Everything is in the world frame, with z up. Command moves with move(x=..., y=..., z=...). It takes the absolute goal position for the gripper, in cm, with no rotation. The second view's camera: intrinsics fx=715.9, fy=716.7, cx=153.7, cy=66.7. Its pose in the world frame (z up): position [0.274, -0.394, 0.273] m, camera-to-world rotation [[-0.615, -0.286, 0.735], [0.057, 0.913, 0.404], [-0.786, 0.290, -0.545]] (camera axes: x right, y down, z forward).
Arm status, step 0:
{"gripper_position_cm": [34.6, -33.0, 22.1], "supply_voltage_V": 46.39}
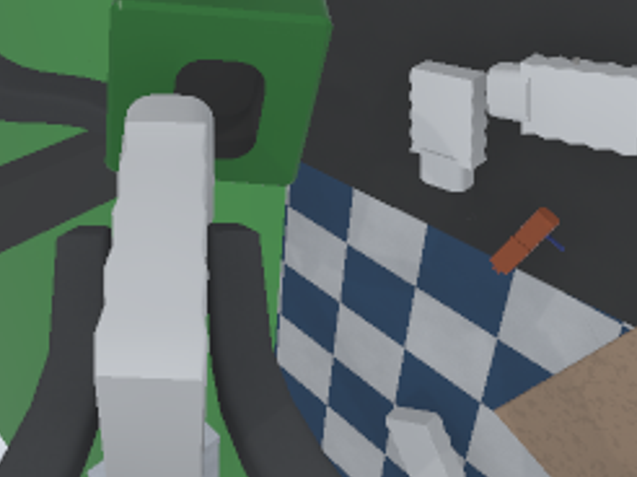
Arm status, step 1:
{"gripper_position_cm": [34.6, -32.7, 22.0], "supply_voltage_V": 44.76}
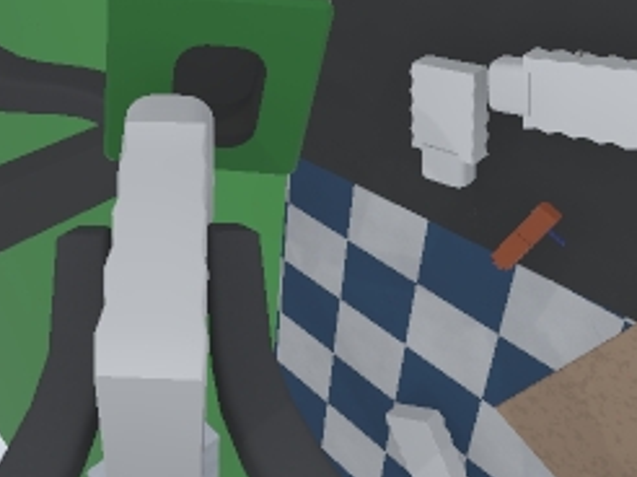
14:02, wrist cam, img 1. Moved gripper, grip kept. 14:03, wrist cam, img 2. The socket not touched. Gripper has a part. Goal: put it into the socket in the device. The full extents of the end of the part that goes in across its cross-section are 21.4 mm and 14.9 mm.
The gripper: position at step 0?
[34.6, -33.0, 22.1]

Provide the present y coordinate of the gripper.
-32.7 cm

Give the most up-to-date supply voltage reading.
44.76 V
